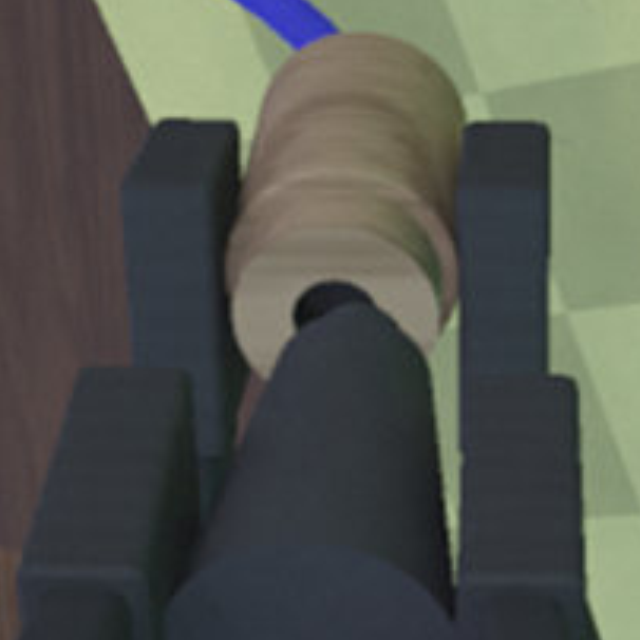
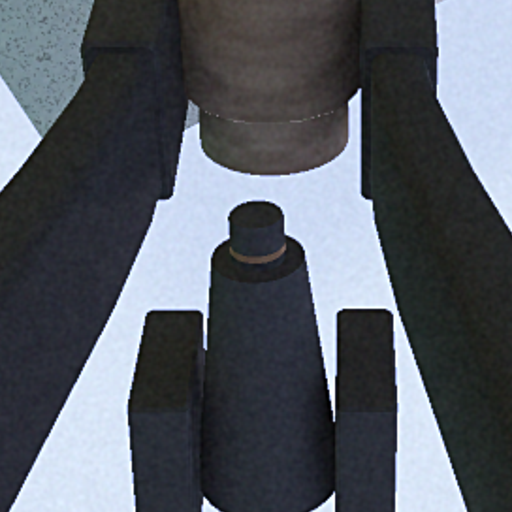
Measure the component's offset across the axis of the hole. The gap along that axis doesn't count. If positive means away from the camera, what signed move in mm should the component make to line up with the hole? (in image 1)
+7 mm

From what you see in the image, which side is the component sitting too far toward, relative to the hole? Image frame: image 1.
The right

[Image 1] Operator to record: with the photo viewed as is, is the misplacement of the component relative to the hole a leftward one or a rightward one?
Rightward
